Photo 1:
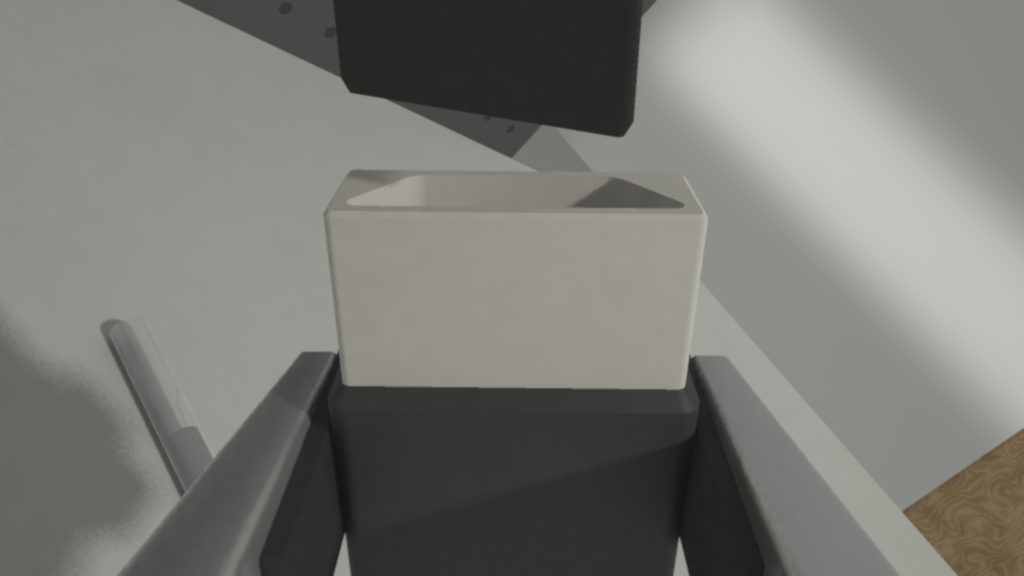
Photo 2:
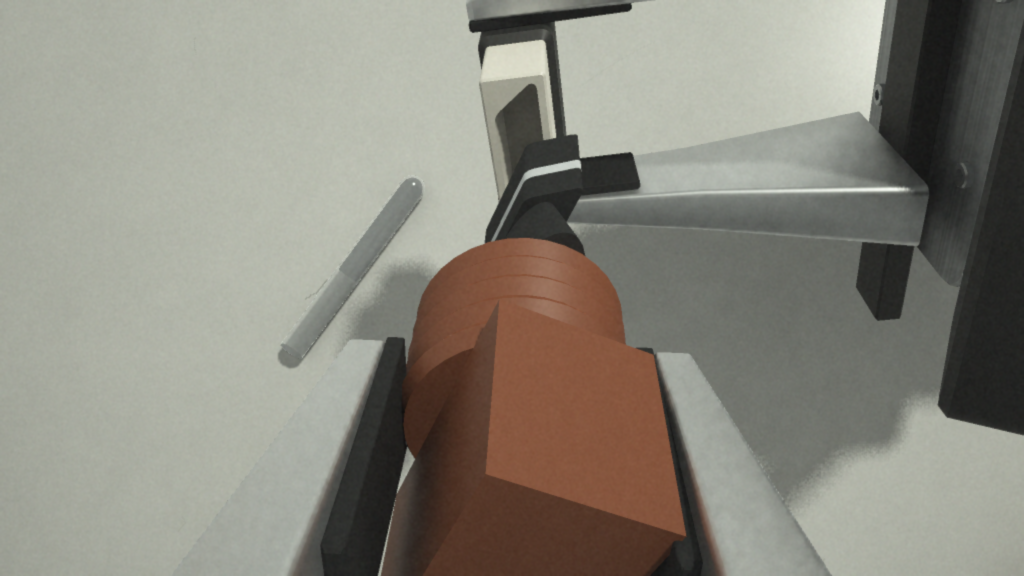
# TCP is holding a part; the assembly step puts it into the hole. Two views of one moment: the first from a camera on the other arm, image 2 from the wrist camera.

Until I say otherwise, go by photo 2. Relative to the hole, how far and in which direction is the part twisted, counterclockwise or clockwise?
It's twisted 31° clockwise.
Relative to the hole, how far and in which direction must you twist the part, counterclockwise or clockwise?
Twist it 31° counterclockwise.
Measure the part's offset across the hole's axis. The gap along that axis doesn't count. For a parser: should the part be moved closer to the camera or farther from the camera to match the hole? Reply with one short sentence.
It should be moved closer to the camera.
